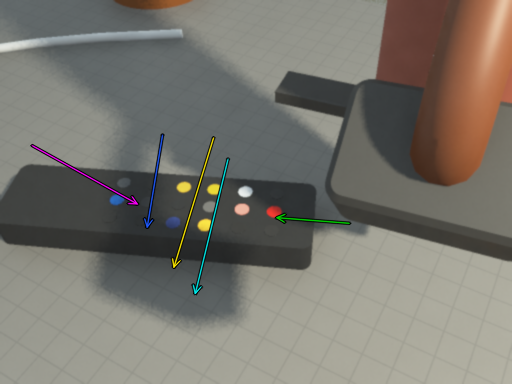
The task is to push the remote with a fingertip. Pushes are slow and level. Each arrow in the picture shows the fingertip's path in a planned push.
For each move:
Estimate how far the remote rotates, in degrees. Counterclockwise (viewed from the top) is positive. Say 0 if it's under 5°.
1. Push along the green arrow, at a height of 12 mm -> 0
